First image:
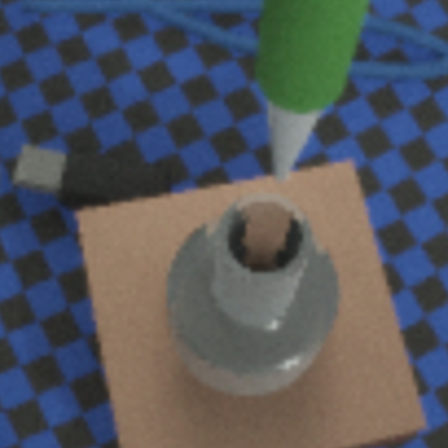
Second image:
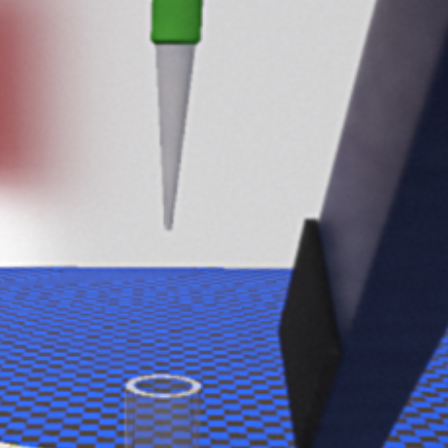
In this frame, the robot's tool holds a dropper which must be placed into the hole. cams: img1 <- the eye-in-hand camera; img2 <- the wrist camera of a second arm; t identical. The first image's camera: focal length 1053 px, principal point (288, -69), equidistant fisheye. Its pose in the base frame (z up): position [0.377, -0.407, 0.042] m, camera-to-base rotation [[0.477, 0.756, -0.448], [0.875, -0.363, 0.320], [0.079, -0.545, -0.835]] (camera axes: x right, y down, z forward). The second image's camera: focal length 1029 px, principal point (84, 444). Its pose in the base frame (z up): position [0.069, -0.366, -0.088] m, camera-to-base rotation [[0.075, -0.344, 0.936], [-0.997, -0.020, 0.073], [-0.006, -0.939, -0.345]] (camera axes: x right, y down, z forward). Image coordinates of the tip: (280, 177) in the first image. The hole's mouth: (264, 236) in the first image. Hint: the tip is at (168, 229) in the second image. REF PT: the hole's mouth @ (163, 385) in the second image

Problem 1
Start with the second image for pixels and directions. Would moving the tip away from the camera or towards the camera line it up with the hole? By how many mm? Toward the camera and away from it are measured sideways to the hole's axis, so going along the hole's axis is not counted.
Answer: 1 mm towards
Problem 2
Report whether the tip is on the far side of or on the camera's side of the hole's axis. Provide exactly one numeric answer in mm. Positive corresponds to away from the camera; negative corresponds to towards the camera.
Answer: 1
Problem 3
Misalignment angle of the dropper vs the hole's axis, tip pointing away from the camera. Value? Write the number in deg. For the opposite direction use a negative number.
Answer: -1
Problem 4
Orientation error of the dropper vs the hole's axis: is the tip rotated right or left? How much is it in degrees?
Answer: 1° left
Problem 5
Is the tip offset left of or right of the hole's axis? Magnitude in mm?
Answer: 0 mm
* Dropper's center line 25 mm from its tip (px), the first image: (290, 124)
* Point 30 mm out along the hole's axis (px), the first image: (274, 189)
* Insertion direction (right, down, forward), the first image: [-0.08, 0.54, 0.83]
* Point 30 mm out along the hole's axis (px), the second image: (165, 271)
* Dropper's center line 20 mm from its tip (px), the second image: (171, 146)
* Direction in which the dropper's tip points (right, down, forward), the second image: [-0.01, 0.94, 0.33]
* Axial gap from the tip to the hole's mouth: 40 mm
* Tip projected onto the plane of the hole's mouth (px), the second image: (164, 384)
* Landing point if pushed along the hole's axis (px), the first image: (265, 242)
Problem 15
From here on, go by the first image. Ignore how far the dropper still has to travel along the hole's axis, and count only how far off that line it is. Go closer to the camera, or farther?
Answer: Farther.
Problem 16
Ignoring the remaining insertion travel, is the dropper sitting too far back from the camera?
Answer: No.
